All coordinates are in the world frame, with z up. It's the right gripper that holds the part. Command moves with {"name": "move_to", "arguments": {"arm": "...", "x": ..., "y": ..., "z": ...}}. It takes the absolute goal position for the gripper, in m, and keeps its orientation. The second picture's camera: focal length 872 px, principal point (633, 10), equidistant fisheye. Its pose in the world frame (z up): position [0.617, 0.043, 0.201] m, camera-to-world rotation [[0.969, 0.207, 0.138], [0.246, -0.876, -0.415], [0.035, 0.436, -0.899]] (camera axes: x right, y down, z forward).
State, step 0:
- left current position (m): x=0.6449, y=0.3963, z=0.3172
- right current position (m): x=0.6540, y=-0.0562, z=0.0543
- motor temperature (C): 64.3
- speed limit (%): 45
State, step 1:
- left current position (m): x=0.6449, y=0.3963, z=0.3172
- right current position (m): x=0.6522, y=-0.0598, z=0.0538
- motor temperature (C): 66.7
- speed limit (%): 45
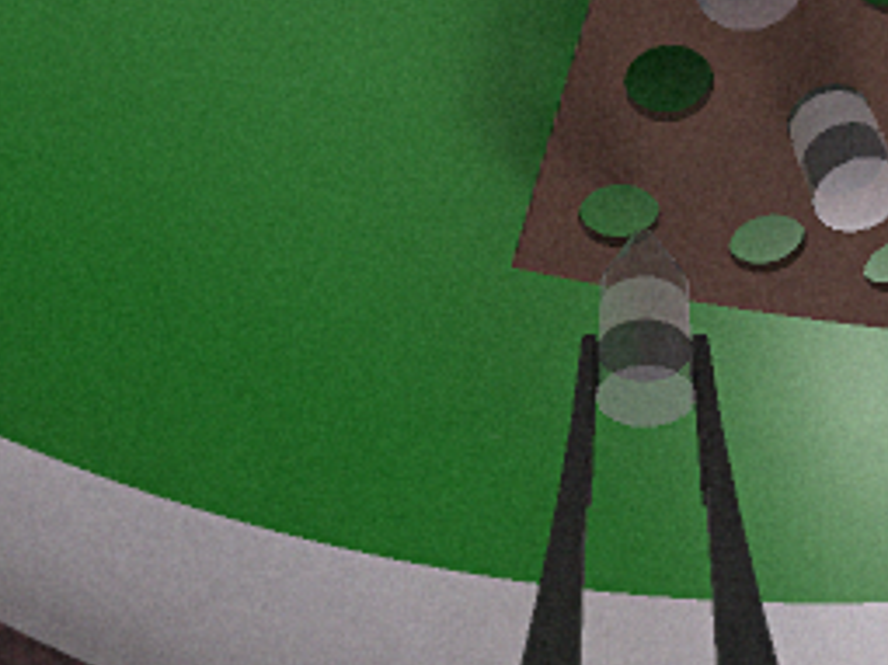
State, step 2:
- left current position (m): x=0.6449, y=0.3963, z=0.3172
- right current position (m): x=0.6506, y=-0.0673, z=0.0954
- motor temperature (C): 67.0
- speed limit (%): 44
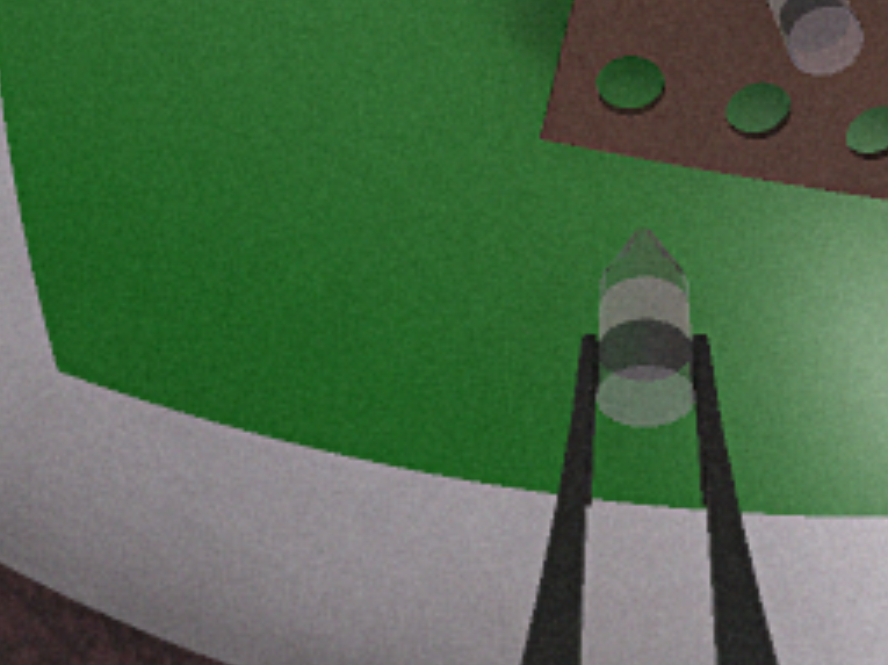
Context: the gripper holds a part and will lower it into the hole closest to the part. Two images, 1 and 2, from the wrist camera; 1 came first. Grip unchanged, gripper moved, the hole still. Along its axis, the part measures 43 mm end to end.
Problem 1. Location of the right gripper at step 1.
x=0.6522, y=-0.0598, z=0.0538

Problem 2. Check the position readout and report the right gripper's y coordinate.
-0.0673

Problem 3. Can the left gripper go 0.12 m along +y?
{"name": "move_to", "arguments": {"arm": "left", "x": 0.6449, "y": 0.5163, "z": 0.3172}}
